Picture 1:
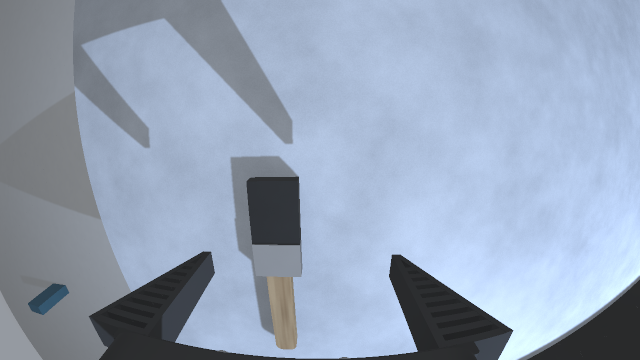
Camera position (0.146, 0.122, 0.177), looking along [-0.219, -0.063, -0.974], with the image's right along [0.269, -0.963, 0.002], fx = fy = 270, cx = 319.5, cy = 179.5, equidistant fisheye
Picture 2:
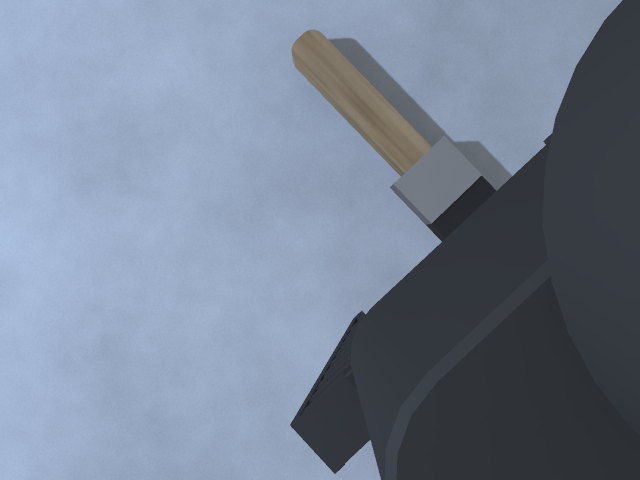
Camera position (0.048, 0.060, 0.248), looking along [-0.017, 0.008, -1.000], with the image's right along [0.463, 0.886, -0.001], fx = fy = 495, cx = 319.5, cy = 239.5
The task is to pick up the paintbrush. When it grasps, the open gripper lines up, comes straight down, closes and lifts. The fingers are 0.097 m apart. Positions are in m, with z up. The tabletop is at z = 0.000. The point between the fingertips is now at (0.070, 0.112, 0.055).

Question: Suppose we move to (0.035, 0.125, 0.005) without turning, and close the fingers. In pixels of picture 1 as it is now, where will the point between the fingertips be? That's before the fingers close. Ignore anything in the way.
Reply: (275, 266)

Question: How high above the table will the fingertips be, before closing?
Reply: 0.005 m

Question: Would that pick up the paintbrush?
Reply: Yes
